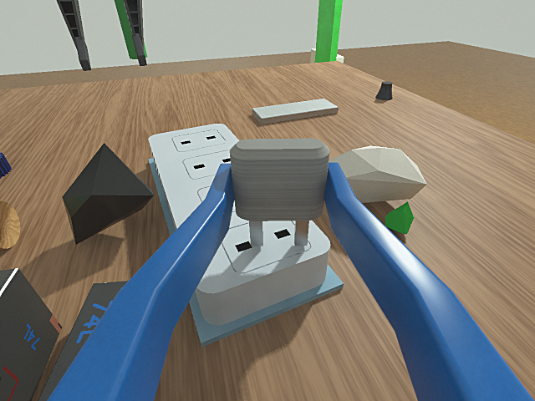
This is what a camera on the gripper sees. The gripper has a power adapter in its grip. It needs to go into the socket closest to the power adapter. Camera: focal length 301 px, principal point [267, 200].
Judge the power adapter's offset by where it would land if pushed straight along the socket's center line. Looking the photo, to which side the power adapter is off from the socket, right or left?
Right

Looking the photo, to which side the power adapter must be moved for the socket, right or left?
Left

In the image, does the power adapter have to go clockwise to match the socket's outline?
No.

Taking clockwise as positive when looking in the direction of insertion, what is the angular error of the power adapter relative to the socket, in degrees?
25°

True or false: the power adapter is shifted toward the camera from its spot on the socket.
True

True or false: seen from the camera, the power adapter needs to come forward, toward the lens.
False

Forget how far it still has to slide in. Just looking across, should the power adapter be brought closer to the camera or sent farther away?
farther away
